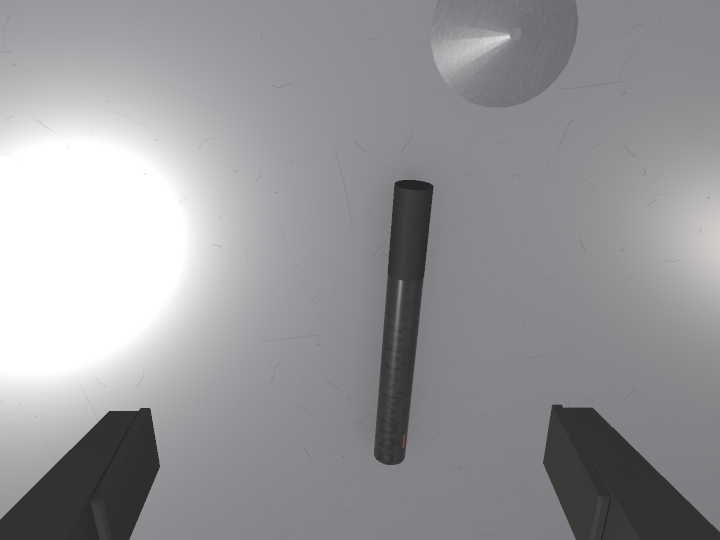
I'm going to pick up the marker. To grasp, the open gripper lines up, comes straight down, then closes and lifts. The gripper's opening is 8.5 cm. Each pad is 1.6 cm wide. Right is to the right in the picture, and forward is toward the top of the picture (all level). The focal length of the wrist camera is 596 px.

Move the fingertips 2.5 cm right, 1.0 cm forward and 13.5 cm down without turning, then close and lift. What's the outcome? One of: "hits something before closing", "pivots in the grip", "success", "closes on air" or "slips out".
success

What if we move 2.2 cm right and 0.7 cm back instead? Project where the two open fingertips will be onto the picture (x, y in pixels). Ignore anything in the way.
(261, 460) and (642, 456)

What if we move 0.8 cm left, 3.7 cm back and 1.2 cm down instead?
(158, 524) and (485, 521)

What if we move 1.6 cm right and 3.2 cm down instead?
(250, 358) and (568, 356)

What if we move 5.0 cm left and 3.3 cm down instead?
(3, 357) and (322, 355)

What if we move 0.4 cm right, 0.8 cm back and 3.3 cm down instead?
(209, 383) and (519, 380)

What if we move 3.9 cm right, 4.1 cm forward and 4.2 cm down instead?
(338, 198) and (670, 198)
